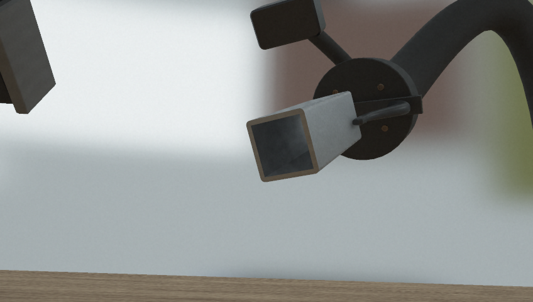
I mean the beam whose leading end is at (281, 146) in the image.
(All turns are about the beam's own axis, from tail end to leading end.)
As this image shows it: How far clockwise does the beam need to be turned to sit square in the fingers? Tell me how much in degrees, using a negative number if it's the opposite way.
7.2
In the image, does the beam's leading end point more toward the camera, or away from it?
toward
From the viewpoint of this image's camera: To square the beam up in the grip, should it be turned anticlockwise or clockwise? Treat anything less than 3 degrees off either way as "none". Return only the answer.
clockwise
